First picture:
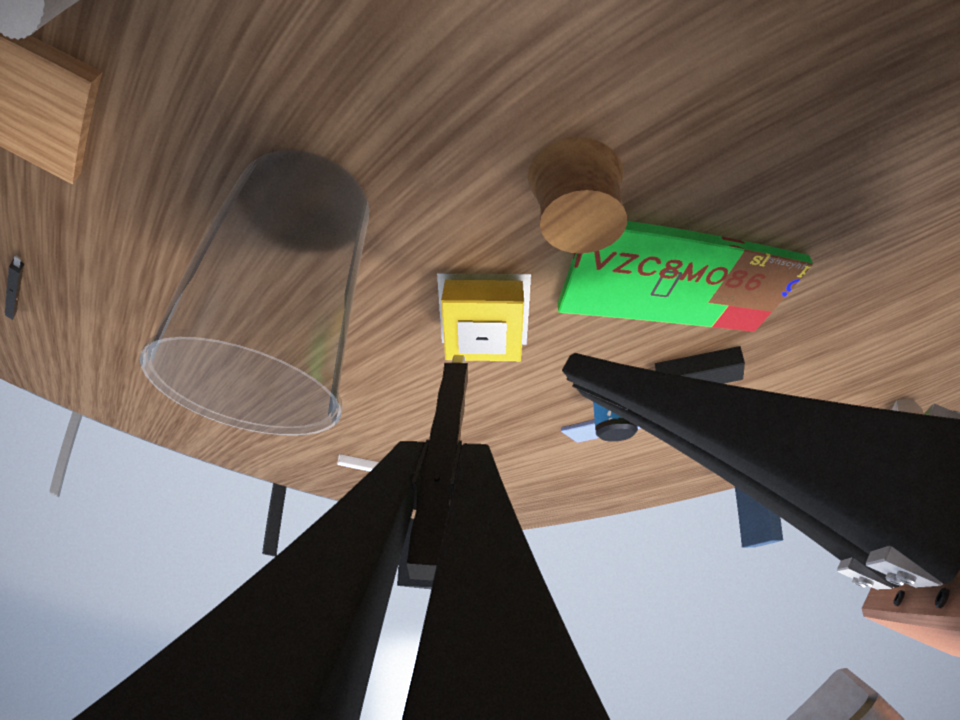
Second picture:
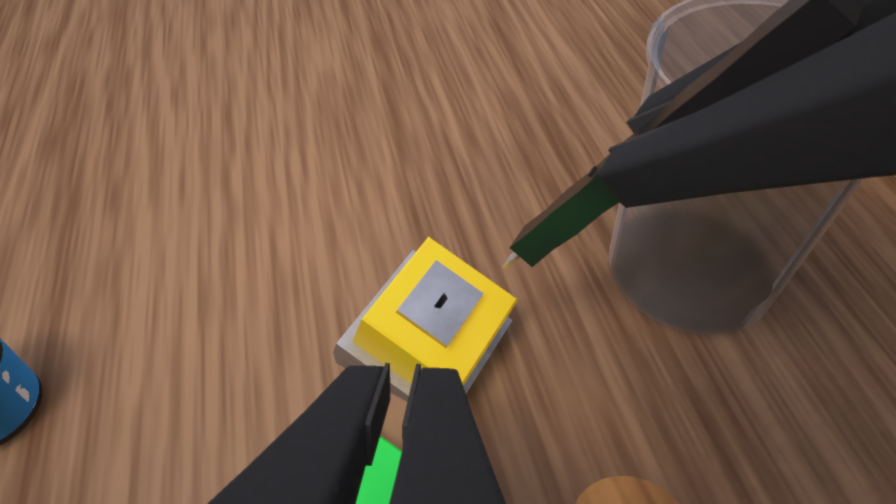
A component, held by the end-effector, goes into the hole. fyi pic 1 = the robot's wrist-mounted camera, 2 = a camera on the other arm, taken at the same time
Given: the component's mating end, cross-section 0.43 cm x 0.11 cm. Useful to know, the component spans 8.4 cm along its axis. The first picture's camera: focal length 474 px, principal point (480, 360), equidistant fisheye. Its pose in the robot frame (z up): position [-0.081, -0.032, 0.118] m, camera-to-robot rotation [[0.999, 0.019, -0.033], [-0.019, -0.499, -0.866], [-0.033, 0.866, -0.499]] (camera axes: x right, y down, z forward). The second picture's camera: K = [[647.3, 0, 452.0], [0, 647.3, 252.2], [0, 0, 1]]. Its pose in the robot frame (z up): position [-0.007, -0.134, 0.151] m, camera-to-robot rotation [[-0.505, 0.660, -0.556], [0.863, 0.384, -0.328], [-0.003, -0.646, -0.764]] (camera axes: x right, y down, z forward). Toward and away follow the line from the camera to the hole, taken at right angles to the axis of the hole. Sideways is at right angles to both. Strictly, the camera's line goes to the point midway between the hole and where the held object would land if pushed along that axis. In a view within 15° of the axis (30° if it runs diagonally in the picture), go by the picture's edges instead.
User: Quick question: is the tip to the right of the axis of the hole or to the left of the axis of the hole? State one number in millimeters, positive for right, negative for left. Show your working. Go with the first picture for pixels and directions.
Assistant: Tip at (458, 356), hole at (482, 338)
Gap along the axis ≈ 19.2 mm
Pushed straight in, it lands at (462, 322)
Its miss has a component of 20.8 px left
Scale that way ≈ 2.68 px/mm
Offset = 20.8 / 2.68 = 7.8 mm
=> -7.8
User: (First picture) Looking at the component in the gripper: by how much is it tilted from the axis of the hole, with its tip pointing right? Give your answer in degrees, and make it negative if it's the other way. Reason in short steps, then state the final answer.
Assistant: Tip at (458, 356)
50 mm back along its center line: (442, 459)
If it were straight, that would be at (445, 478)
The difference has a component of 4.2 px left
At about 3.88 px/mm, that's 4.2 / 3.88 = 1.1 mm
Its tail end leans asin(1.1 / 50) = 1° that way, so its tip points right
=> 1
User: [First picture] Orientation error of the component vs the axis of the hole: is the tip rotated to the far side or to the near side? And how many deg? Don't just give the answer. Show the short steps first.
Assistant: If it were straight, the component would be seen about 41° from end-on
It's seen about 32° from end-on
Its tail end leans 41 - 32 = 9° to the near side, so its tip points to the far side
=> far side, 9°
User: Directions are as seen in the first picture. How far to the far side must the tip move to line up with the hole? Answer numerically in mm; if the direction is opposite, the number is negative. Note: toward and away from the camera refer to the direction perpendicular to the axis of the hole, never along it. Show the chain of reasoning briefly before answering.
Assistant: The first picture: tip at (458, 356), hole at (482, 338)
The second picture: tip at (507, 262), hole at (441, 301)
Let g be the gap along the axis, d the offset away from the first picture's camera, and s the offset to the right in the first picture
s ≈ -7.8 mm
In the first picture it looks 6.3 mm out along the axis: 0.62 g + 0.78 d + 0.03 s = 6.3
In the second picture it looks 7.9 mm across the axis (right is positive): -0.99 d - 0.14 s = 7.9
Solving: g = 19.2 mm, d = -6.9 mm
=> 6.9
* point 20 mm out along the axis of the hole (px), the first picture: (480, 374)
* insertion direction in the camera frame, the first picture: [0.04, -0.65, 0.76]
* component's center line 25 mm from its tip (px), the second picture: (569, 213)
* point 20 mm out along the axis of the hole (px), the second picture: (465, 263)
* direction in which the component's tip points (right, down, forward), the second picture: [-0.41, 0.39, 0.82]
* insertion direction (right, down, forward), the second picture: [-0.28, 0.48, 0.83]
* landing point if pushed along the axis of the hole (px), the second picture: (480, 298)
